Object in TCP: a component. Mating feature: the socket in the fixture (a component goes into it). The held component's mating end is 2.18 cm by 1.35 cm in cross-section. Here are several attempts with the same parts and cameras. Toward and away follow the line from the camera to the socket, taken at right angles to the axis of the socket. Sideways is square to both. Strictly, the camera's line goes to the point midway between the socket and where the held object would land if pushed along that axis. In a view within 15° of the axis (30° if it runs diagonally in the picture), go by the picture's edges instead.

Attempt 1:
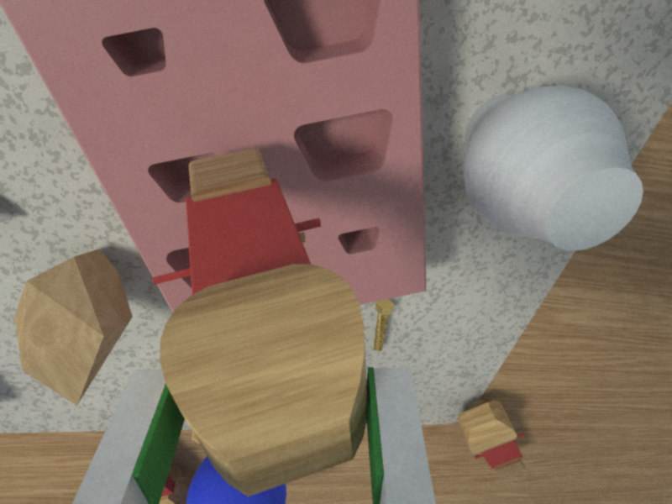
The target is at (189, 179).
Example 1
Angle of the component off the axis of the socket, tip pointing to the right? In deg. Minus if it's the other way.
-9

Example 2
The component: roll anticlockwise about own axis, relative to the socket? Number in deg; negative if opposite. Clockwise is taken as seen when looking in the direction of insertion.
-4

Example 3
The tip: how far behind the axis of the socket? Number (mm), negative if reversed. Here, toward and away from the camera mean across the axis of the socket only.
-12

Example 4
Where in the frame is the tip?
(228, 172)

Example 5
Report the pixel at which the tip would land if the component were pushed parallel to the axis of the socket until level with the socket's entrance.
(230, 158)

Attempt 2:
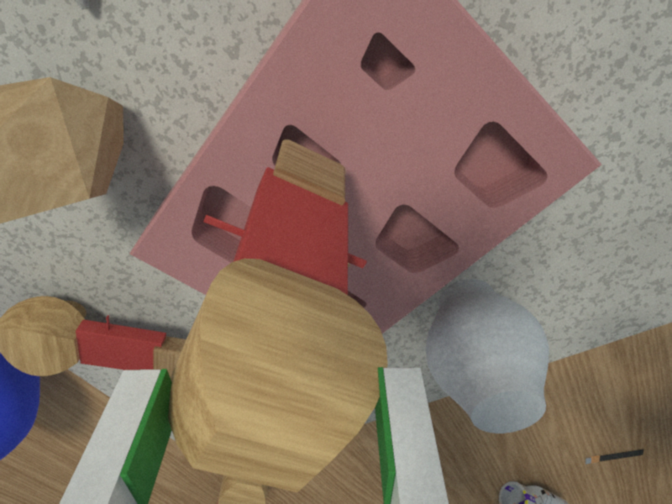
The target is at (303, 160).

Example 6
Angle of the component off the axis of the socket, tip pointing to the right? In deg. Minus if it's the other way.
1

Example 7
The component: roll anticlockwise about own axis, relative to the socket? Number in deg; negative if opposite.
13

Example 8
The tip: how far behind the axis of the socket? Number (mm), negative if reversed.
-2

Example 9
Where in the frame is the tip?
(307, 168)

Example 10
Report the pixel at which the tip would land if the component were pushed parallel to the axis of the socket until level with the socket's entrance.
(309, 155)

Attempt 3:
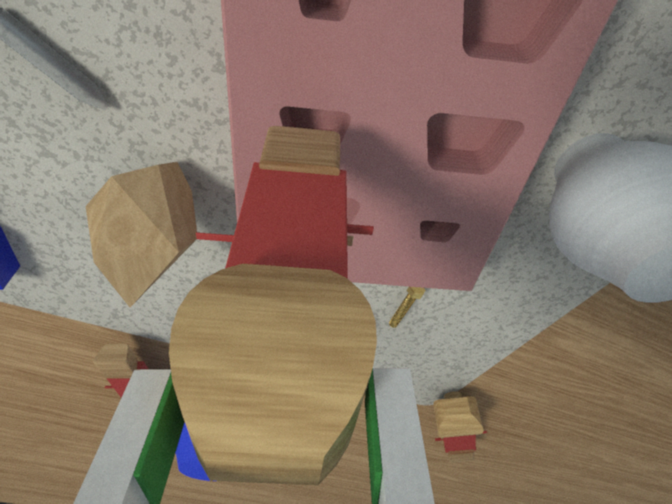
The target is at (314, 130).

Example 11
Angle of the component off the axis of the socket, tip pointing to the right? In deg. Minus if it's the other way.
0

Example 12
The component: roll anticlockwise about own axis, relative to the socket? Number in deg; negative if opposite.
1

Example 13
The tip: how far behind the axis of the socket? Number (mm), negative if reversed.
-3

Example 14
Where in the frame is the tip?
(303, 147)

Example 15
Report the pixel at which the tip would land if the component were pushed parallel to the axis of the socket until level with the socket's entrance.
(306, 121)

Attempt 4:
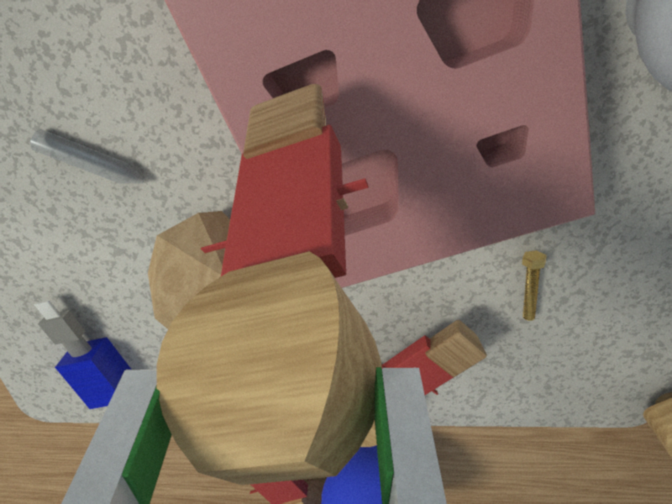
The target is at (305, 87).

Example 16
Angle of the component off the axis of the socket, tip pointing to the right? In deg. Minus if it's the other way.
-2

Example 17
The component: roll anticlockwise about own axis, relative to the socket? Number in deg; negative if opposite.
0

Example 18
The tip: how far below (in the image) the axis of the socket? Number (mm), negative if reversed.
4

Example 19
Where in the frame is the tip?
(293, 113)

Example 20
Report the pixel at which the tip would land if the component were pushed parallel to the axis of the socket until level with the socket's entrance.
(298, 102)

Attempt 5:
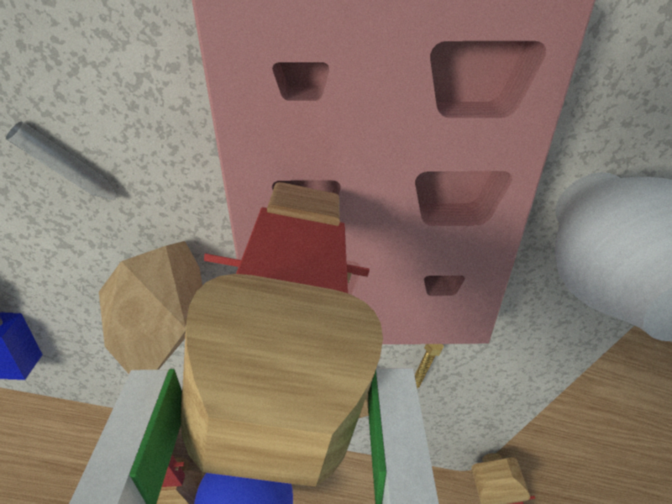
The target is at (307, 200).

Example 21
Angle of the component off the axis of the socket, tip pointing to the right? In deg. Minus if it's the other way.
1

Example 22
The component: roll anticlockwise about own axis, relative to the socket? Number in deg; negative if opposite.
-12

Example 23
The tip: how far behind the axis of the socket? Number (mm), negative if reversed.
-2

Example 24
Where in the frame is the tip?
(304, 205)

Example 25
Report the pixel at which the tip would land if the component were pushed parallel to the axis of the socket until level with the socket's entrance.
(305, 195)

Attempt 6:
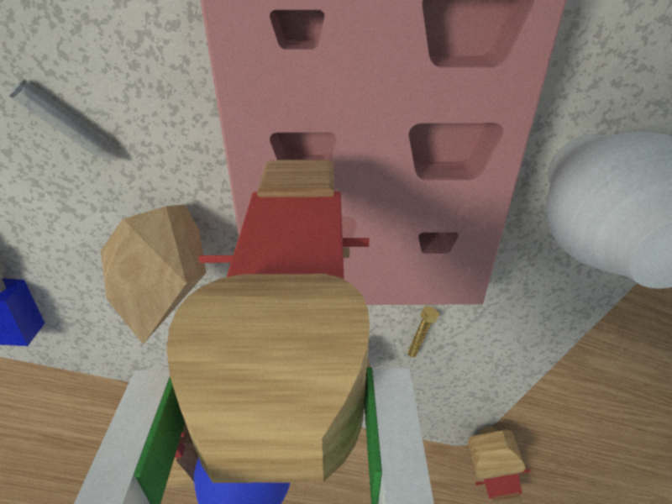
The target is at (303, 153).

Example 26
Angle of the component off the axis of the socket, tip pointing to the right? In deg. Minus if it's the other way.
0

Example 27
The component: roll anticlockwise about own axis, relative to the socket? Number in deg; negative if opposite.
0

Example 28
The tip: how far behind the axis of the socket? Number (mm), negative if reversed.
0

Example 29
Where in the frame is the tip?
(300, 178)

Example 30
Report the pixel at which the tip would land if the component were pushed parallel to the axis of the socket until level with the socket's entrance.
(303, 153)

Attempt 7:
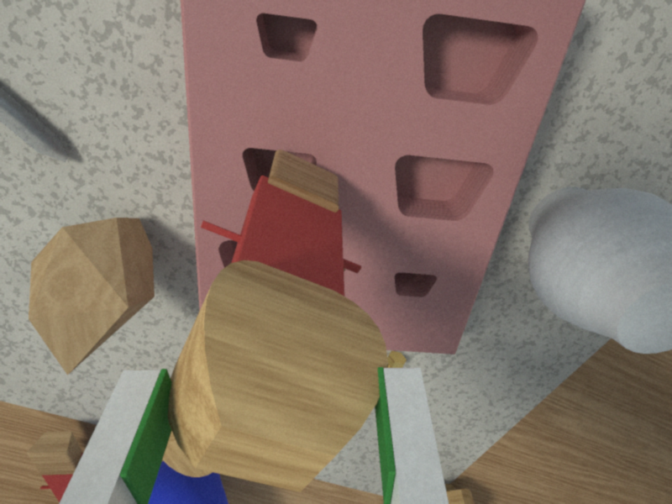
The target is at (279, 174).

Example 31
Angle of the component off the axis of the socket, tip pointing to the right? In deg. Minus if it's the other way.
0

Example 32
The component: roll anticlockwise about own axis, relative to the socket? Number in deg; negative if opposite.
-20

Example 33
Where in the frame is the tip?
(300, 178)

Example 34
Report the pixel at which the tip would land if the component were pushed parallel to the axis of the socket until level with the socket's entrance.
(300, 175)

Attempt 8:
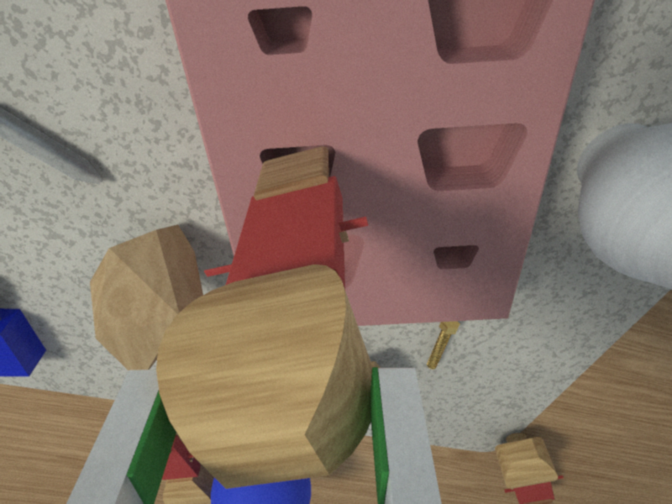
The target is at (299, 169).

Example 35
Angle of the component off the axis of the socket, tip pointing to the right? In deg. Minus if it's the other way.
0

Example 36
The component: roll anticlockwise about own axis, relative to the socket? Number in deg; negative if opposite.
12

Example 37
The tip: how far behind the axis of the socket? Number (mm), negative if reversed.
0

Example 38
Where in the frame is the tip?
(300, 171)

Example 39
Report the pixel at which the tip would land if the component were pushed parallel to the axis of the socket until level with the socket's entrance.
(300, 170)
